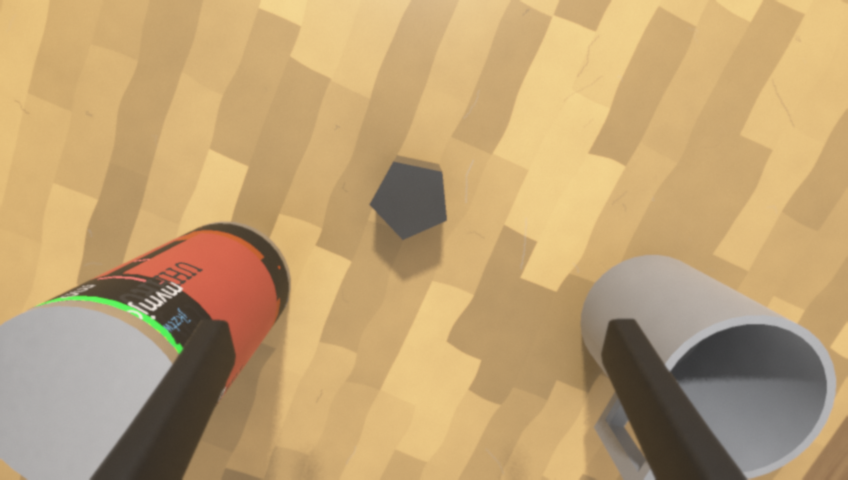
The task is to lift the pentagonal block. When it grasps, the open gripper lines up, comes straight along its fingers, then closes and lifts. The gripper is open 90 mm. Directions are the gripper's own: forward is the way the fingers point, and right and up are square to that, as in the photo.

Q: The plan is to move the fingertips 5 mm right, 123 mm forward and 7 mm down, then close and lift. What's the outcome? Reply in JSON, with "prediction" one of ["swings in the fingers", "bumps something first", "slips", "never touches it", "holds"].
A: {"prediction": "holds"}

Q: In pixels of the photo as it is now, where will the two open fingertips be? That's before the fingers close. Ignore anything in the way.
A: (332, 177) and (524, 177)

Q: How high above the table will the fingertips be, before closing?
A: 26 mm

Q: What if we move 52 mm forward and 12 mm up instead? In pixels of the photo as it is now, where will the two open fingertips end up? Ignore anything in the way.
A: (279, 205) and (557, 205)

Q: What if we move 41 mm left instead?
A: (59, 340) and (434, 339)
